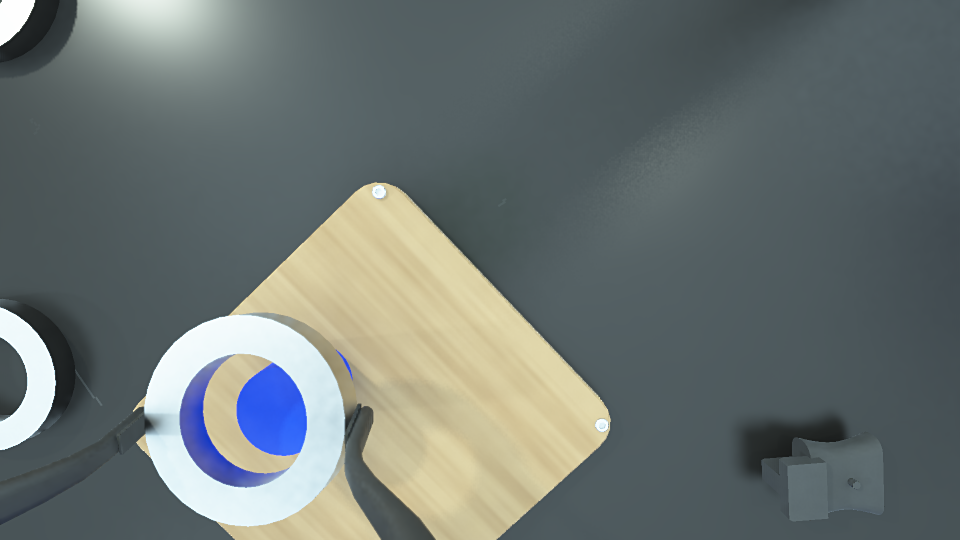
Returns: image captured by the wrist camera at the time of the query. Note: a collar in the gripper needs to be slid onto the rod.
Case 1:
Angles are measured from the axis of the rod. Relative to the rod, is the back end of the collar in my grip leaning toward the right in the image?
No
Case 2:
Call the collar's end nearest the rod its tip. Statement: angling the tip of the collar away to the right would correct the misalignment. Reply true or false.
false
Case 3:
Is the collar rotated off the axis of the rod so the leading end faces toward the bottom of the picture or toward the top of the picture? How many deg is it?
5° down
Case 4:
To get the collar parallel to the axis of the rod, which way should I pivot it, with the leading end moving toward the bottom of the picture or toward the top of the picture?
up
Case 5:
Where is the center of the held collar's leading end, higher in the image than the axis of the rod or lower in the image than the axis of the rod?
higher
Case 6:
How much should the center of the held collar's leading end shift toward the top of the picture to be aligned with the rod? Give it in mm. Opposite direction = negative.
-5
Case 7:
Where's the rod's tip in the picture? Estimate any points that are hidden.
(281, 411)
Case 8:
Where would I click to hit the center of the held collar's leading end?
(262, 410)
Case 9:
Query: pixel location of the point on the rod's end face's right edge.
(327, 411)
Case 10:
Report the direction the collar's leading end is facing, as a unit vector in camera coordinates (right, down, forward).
[0.10, 0.00, 0.99]
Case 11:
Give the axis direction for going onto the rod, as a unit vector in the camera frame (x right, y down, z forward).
[0.00, -0.09, 1.00]
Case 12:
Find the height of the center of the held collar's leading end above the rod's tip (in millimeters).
14
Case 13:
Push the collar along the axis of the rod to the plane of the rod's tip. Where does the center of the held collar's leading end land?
(281, 393)
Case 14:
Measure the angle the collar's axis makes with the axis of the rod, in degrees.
8
